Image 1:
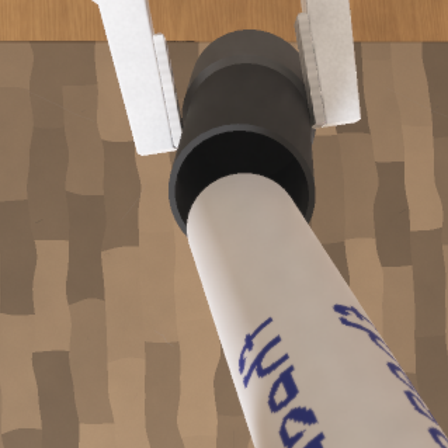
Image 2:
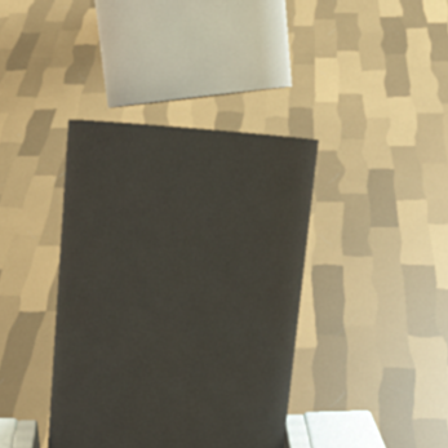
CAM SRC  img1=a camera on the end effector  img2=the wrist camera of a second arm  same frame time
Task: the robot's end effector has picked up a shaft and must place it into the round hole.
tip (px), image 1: (243, 227)
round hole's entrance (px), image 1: (242, 195)
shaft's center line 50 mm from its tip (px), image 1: (296, 338)
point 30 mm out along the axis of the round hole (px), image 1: (236, 260)
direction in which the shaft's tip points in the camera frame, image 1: [-0.28, -0.43, 0.86]
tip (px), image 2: (199, 97)
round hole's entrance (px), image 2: (193, 129)
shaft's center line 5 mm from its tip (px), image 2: (194, 52)
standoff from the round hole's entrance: 3.8 mm
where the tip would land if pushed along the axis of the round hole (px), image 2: (196, 130)
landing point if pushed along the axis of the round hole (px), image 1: (244, 220)
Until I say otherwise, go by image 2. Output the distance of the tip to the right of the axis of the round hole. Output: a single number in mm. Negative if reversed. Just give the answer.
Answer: 0.3
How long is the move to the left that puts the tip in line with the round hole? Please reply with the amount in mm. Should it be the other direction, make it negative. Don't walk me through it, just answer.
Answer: 0.3
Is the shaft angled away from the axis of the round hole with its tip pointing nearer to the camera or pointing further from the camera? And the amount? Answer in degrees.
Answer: further, 2.2°
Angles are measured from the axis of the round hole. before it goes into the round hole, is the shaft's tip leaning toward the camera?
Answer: no
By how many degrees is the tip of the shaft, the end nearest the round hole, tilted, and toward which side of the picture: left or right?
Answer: 11.1° to the right
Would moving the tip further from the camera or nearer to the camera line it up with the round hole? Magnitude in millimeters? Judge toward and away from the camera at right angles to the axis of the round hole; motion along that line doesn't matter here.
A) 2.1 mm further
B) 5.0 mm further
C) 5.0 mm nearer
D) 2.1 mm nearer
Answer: C
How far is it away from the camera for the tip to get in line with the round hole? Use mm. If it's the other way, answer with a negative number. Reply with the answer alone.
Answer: -5.0
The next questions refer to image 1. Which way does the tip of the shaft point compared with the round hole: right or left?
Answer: Left
